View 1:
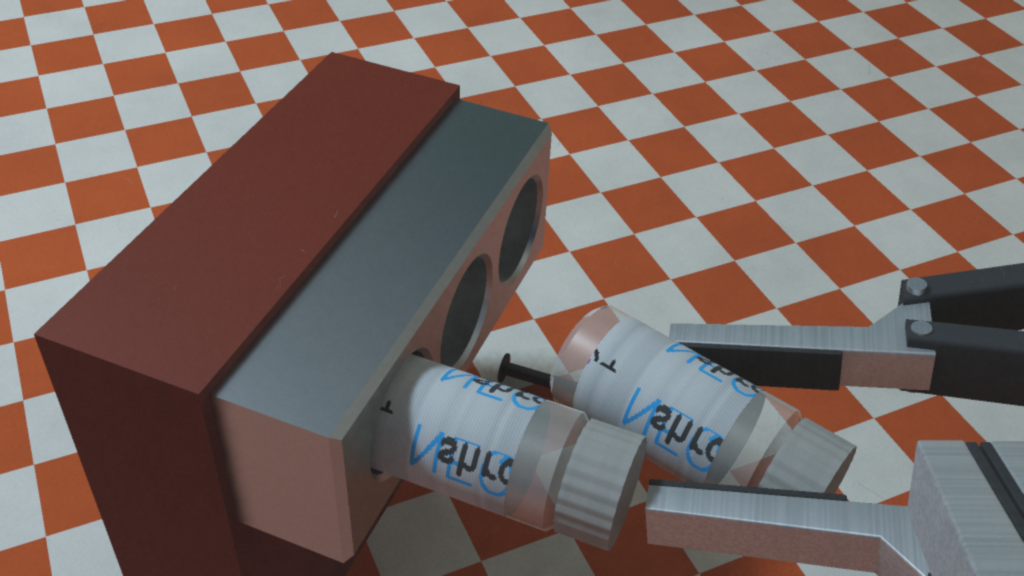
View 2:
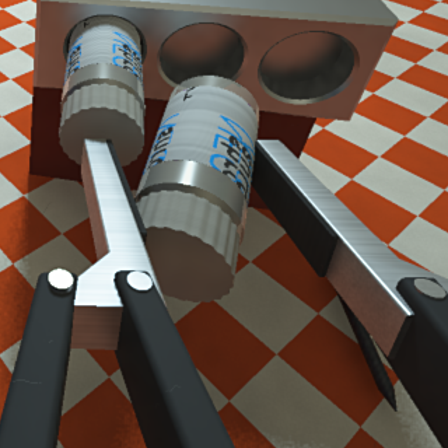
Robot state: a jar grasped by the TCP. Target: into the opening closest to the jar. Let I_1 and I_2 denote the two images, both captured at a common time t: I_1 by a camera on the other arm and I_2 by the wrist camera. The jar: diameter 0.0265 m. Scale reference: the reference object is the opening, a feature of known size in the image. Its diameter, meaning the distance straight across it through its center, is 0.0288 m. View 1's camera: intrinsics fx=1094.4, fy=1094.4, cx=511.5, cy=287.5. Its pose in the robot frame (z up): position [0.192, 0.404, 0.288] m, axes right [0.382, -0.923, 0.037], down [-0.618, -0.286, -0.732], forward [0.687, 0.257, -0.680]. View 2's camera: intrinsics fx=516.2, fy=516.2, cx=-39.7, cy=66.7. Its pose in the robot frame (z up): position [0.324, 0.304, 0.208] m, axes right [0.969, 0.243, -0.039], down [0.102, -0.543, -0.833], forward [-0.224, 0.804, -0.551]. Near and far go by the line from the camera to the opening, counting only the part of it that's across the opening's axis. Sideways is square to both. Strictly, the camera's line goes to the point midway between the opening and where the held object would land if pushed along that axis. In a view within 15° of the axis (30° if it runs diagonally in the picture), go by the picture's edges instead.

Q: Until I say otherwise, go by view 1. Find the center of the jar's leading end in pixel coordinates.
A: [578, 350]
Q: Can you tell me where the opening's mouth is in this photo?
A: [467, 314]
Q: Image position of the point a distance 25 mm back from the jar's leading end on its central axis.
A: [667, 403]
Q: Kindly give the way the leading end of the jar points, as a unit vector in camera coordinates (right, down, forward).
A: [-0.79, -0.46, 0.40]
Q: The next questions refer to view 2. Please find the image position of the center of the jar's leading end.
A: [213, 106]
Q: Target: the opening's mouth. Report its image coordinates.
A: [201, 59]
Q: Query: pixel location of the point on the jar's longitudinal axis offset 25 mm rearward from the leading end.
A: [201, 156]
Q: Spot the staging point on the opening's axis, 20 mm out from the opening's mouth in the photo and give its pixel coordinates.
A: [209, 90]
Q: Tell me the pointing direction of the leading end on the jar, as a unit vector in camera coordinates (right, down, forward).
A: [0.48, -0.52, 0.70]
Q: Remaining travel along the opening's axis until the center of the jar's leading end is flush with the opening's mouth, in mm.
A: 28.8 mm
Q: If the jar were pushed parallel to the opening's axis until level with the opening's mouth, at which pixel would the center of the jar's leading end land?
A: [201, 59]
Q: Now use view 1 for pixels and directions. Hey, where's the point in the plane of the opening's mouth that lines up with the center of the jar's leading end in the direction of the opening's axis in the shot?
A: [467, 315]
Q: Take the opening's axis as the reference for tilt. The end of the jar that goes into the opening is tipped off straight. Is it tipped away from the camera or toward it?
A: away
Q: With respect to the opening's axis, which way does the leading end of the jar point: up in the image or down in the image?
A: Up
